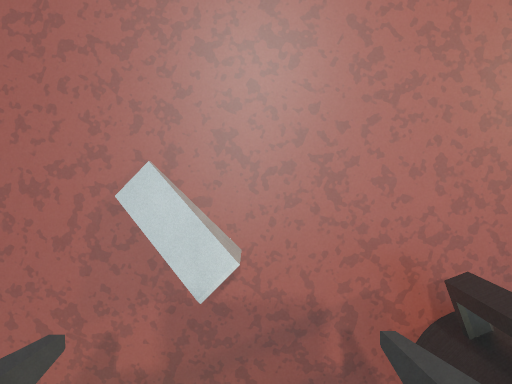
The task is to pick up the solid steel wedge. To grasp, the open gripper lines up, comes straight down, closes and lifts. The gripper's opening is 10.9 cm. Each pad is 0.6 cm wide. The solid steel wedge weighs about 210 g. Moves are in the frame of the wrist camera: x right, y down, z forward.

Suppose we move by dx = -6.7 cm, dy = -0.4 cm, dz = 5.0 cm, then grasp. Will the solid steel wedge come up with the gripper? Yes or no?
No

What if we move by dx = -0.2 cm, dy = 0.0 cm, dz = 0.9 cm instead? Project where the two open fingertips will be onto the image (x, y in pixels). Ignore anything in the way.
(72, 331) and (366, 327)

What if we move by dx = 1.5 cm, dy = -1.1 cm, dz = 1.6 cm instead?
(125, 295) and (404, 292)

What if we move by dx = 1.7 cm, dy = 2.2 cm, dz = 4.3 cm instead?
(150, 350) and (383, 348)
